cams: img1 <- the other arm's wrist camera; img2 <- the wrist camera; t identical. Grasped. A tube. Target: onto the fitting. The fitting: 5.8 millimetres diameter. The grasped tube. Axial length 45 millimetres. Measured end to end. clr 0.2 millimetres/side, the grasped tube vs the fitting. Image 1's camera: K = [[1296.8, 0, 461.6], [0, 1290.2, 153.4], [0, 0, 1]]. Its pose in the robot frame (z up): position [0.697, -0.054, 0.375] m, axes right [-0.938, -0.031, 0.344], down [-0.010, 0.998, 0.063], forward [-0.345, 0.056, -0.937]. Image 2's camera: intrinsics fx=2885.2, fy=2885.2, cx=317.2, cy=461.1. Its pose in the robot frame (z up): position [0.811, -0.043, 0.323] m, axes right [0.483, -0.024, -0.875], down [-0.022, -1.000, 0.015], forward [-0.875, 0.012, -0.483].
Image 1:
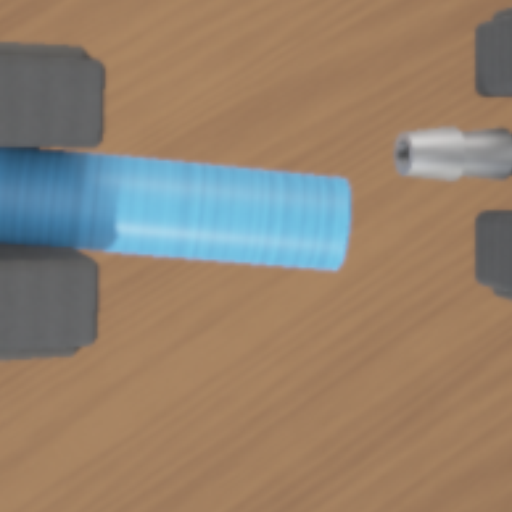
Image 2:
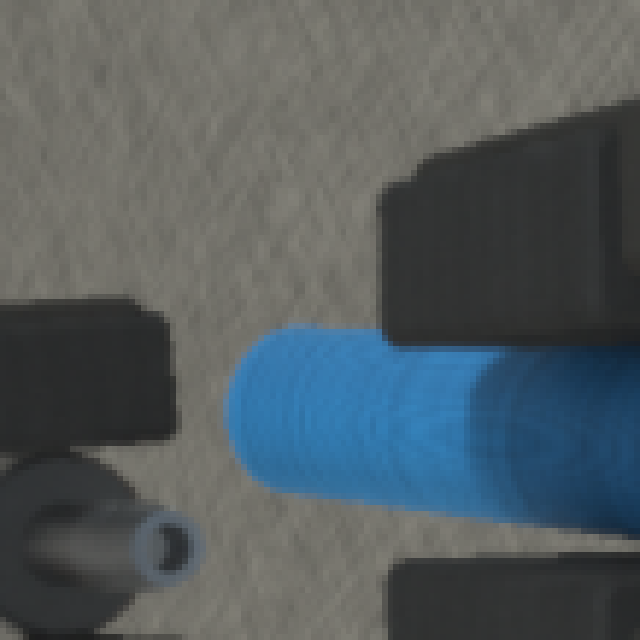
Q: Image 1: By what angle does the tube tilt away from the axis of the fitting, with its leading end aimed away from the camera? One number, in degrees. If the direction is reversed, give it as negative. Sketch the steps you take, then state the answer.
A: If it were straight, the tube would be seen about 66° from end-on
It's seen about 80° from end-on
Its tail end leans 80 - 66 = 14° further from the camera, so its leading end points nearer to the camera
Answer: -14
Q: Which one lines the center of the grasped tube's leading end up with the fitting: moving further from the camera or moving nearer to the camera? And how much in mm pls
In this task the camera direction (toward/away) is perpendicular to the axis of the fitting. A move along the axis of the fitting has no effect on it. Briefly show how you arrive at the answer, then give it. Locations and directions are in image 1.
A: Image 1: leading end at (342, 224), fitting at (403, 153)
Image 2: leading end at (294, 409), fitting at (168, 548)
Let g be the gap along the axis, d the offset away from image 1's camera, and s the offset downward in image 1
s ≈ 7.4 mm
In image 1 it looks 6.6 mm out along the axis: 0.89 g + 0.45 d - 0.01 s = 6.6
In image 2 it looks 7.2 mm out along the axis: 0.29 g + 0.95 d - 0.14 s = 7.2
Solving: g = 3.7 mm, d = 7.5 mm
Answer: nearer, 7.5 mm
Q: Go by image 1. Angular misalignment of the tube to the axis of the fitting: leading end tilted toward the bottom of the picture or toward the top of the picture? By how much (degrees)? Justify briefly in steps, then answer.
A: Leading end at (342, 224)
30 mm back along its center line: (50, 197)
If it were straight, that would be at (54, 232)
The difference has a component of 33.7 px toward the top of the picture
At about 10.11 px/mm, that's 33.7 / 10.11 = 3.3 mm
Its tail end leans asin(3.3 / 30) = 6° that way, so its leading end points toward the bottom of the picture
Answer: down, 6°
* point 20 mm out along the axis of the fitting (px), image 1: (216, 153)
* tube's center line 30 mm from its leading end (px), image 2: (621, 439)
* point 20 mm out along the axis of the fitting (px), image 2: (278, 551)
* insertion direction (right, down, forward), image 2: [-0.34, 0.02, 0.94]
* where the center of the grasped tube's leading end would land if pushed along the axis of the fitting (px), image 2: (274, 412)
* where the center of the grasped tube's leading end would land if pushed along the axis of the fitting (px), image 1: (372, 223)
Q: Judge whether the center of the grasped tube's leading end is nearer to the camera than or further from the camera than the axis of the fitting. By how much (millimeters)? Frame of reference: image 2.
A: further, 7.0 mm
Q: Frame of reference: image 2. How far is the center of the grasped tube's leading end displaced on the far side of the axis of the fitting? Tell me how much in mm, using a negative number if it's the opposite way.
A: +7.0
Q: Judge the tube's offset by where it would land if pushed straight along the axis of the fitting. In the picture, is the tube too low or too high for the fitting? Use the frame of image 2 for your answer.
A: It's too high in the picture.
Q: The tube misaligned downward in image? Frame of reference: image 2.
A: No
